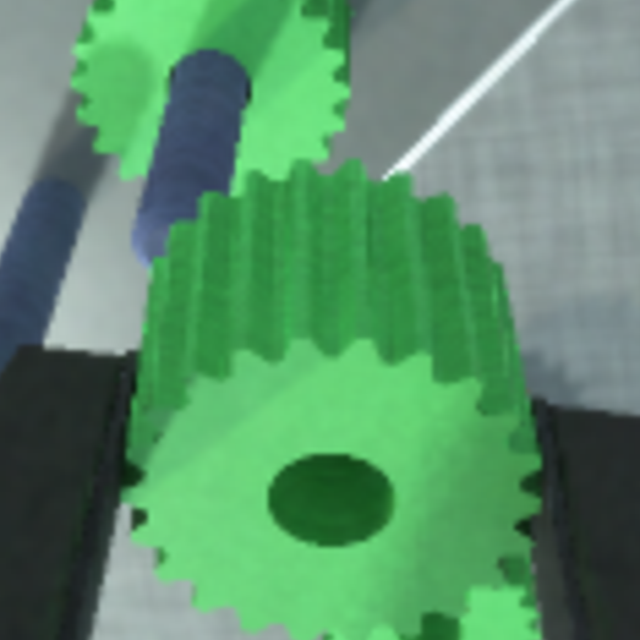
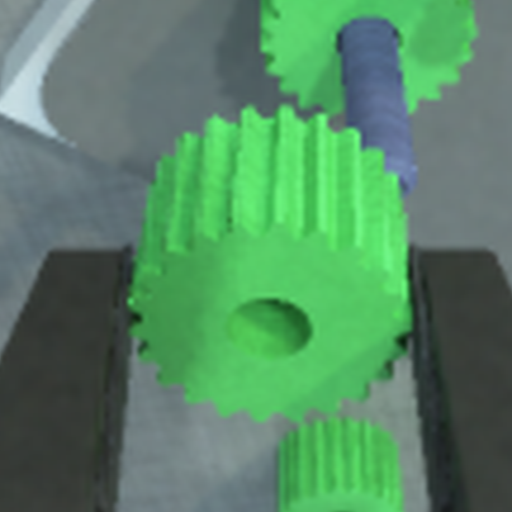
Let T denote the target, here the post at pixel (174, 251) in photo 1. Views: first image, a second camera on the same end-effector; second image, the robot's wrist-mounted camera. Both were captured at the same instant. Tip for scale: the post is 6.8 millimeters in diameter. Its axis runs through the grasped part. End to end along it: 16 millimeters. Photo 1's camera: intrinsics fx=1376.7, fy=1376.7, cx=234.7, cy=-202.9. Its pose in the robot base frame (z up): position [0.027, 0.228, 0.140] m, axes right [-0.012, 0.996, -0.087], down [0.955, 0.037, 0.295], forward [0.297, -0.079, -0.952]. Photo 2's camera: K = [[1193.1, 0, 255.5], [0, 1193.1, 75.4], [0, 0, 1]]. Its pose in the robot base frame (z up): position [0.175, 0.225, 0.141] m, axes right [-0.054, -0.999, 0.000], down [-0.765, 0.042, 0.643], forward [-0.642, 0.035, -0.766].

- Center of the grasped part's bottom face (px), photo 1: (326, 304)
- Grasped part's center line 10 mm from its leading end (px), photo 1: (329, 418)
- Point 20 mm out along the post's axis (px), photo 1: (131, 458)
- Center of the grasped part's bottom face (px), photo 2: (275, 208)
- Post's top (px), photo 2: (385, 188)
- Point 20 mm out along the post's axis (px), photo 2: (403, 350)
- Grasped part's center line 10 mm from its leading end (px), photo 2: (271, 280)
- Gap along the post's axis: 3.3 mm
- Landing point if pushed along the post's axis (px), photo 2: (275, 184)
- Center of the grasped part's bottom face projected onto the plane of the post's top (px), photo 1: (327, 275)
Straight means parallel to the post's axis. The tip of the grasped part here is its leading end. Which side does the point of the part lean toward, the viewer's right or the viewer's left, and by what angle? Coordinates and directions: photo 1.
The viewer's left, 3°
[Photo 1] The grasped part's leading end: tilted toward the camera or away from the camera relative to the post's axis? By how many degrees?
5° toward
